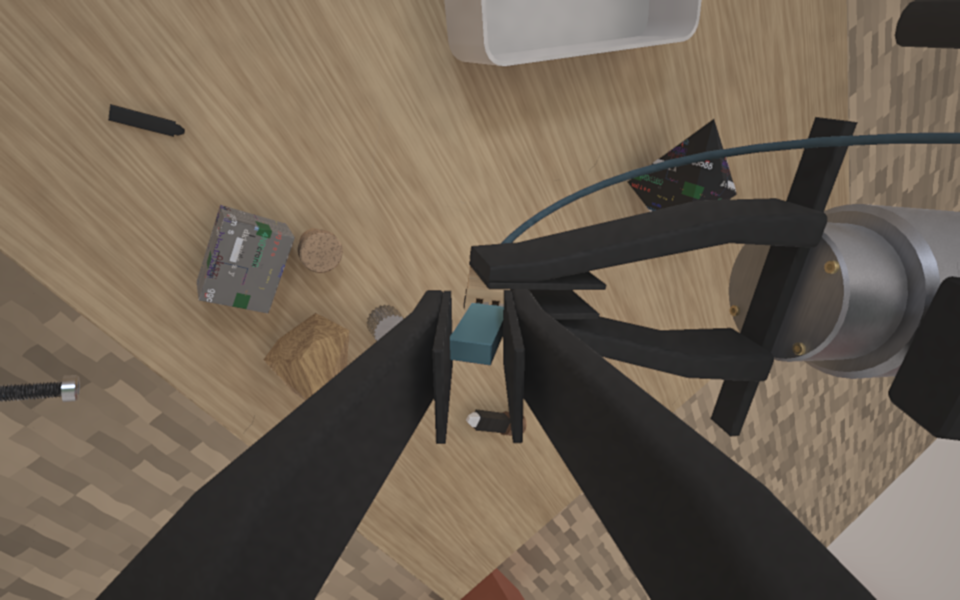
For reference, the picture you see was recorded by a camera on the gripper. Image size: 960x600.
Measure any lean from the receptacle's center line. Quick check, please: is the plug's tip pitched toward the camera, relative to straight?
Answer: No

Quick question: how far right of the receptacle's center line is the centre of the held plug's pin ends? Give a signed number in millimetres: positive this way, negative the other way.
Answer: 2

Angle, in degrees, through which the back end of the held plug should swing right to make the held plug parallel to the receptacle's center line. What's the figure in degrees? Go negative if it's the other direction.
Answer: 11

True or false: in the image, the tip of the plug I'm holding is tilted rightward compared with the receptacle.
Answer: True

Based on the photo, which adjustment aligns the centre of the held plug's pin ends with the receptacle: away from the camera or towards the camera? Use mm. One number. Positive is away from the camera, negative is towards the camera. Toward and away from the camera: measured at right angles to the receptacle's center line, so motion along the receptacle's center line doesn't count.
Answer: 0

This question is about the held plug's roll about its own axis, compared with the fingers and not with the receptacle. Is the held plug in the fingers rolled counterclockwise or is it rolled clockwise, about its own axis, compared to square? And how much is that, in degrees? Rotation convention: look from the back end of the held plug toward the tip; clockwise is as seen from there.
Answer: clockwise, 3 deg
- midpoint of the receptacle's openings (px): (487, 303)
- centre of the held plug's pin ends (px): (494, 305)
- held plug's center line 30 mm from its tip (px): (473, 345)

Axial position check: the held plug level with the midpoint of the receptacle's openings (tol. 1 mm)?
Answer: yes
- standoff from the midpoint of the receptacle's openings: 1 mm
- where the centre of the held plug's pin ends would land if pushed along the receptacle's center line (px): (494, 304)
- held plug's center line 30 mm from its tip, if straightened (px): (495, 350)
